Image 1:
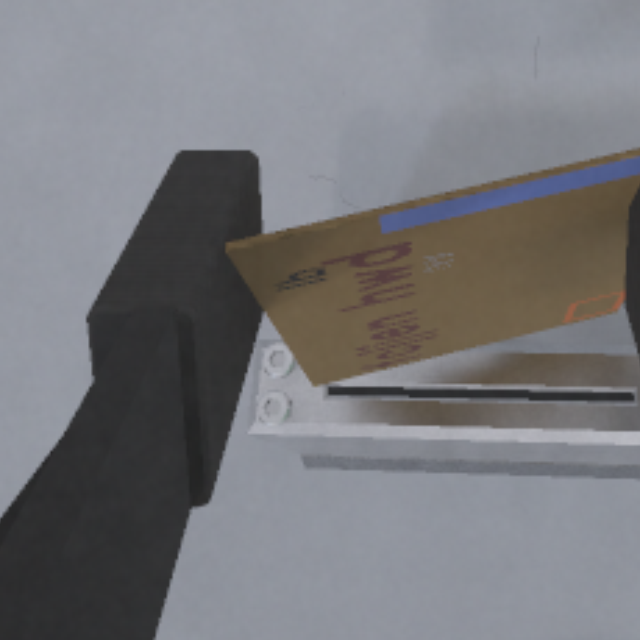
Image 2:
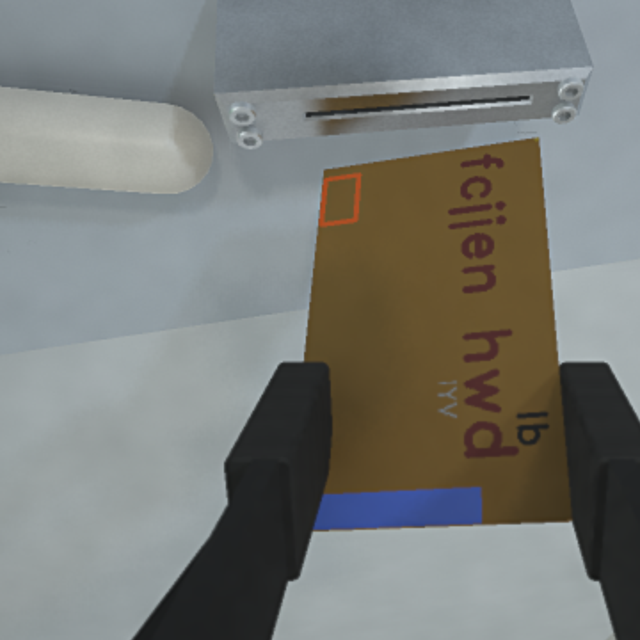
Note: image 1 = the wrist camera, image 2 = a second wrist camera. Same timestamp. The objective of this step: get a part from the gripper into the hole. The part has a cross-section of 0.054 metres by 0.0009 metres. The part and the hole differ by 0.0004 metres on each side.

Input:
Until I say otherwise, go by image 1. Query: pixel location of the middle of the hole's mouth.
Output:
[477, 393]
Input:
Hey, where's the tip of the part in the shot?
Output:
[466, 346]
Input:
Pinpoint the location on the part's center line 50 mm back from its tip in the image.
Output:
[473, 274]
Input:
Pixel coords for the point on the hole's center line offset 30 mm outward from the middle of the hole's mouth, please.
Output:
[455, 365]
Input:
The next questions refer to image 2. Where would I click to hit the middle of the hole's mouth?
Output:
[419, 108]
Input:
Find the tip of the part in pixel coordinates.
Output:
[428, 154]
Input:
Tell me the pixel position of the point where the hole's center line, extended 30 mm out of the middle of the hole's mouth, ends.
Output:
[436, 209]
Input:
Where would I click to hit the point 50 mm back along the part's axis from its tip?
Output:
[425, 344]
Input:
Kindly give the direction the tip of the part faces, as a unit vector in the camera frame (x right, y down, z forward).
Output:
[0.00, -0.87, 0.49]
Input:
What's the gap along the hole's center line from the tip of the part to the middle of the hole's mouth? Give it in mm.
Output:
9 mm
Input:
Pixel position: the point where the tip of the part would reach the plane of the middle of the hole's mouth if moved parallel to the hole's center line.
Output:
[423, 125]
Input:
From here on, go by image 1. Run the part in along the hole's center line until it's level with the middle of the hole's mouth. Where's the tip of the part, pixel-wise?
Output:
[473, 356]
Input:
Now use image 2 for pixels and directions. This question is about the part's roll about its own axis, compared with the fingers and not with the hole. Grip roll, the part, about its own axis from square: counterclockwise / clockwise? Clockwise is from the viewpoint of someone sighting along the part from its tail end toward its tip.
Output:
Counterclockwise
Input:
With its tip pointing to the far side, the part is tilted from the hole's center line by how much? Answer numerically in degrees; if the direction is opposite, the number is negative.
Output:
0
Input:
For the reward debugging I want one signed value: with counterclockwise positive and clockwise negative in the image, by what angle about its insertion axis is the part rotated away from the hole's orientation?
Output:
16°
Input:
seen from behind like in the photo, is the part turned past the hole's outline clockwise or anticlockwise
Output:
anticlockwise
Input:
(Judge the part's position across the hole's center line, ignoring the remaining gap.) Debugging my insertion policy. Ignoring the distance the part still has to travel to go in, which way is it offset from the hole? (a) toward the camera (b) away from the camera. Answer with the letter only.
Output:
b
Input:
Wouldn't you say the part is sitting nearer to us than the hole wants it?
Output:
No
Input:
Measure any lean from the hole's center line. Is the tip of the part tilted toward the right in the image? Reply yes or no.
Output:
yes
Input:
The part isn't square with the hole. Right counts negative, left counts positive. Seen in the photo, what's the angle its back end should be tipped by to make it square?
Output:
-8°
